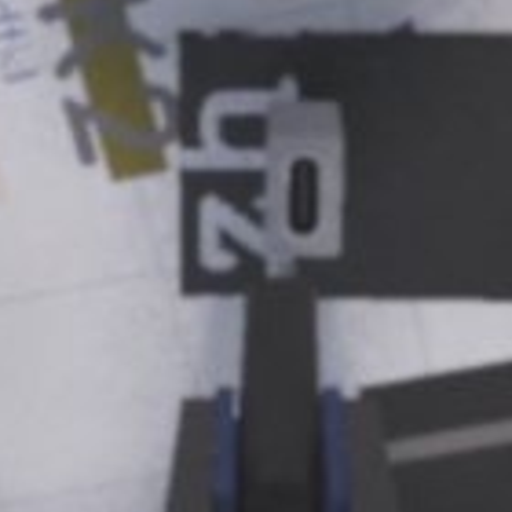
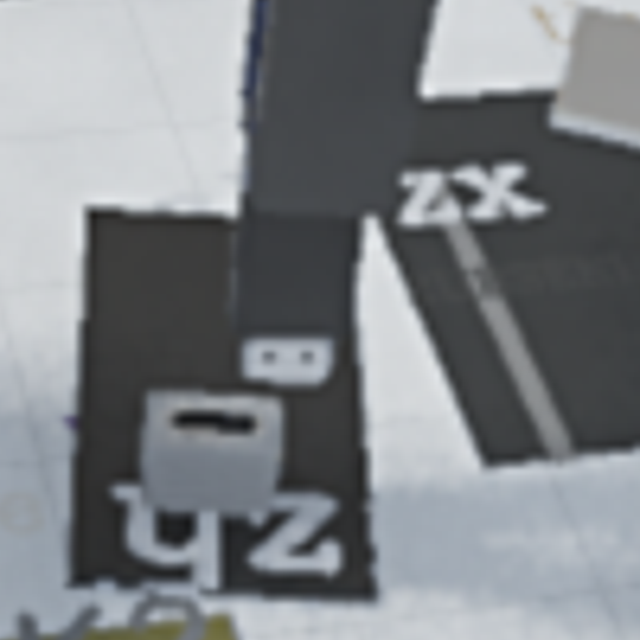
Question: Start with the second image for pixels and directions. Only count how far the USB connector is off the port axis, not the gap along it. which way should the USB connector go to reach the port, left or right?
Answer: left
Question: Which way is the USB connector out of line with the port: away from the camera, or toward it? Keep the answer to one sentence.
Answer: It is out of line toward the camera.
